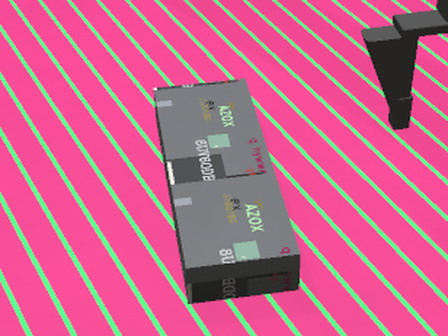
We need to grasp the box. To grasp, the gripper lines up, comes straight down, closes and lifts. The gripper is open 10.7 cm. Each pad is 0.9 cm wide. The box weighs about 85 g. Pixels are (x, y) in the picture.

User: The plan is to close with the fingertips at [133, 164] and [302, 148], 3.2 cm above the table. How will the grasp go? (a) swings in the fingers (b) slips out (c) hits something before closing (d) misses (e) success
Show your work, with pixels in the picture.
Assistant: Way in: clear.
Between the pads: nothing. They close 0.3 cm short of it.
Answer: d
